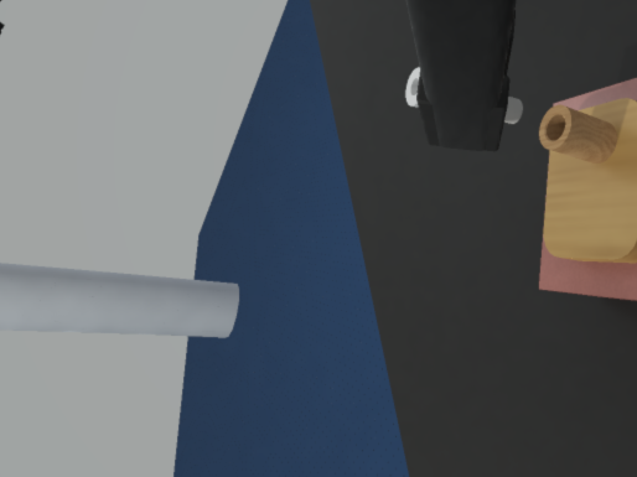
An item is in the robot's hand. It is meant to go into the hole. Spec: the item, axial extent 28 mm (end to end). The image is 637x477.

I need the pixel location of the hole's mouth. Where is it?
(554, 127)

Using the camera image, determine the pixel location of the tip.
(514, 111)

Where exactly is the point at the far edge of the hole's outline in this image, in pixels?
(546, 124)

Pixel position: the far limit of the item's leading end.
(507, 108)

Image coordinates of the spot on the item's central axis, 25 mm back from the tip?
(425, 89)

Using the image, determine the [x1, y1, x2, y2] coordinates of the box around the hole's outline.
[545, 113, 564, 140]

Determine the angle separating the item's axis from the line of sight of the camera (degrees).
53°

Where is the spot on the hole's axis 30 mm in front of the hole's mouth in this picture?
(456, 93)

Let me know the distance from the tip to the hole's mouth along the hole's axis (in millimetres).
11.9 mm

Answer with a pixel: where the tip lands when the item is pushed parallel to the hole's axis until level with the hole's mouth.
(550, 123)

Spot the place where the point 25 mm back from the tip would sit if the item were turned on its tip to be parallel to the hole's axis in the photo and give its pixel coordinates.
(426, 80)

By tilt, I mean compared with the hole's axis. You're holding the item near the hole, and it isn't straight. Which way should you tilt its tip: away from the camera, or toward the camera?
toward

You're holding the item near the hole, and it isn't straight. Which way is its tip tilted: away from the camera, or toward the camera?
away

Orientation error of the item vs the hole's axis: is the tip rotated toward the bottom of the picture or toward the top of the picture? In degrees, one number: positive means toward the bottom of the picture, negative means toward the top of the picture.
-4

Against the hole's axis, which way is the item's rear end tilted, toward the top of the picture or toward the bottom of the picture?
Down

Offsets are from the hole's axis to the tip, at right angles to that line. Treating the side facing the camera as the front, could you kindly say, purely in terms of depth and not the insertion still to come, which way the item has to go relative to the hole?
Toward the front
